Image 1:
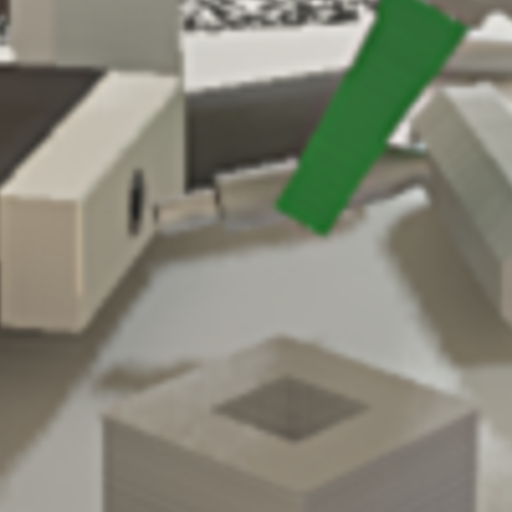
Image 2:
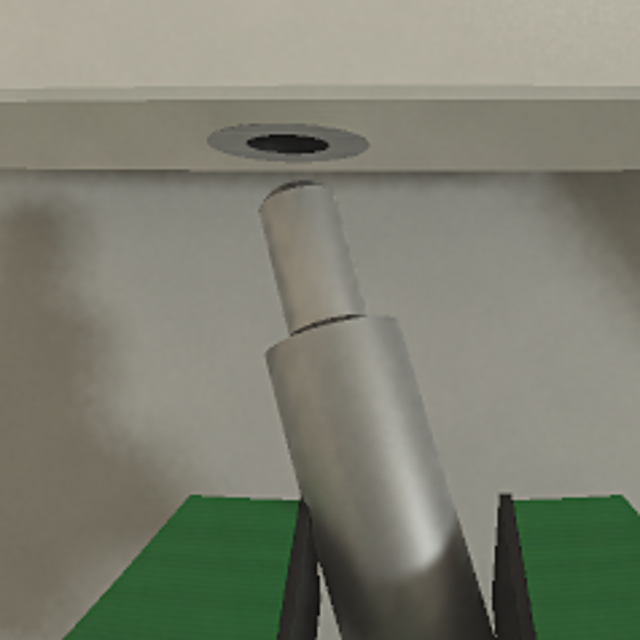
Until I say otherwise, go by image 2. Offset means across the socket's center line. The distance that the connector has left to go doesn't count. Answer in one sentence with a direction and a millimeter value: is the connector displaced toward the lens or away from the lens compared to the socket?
It is displaced 2.3 mm away from the lens.
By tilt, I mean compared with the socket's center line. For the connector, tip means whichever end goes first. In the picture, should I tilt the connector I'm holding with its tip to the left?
No
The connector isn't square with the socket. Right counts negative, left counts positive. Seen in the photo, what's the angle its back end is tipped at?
-14°
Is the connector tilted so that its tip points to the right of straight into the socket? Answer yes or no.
no
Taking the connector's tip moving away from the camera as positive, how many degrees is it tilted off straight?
13°
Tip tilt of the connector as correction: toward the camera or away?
As correction, the tip should be tilted 13° toward the camera.
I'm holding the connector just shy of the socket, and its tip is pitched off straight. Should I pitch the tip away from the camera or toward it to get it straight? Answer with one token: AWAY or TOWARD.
TOWARD
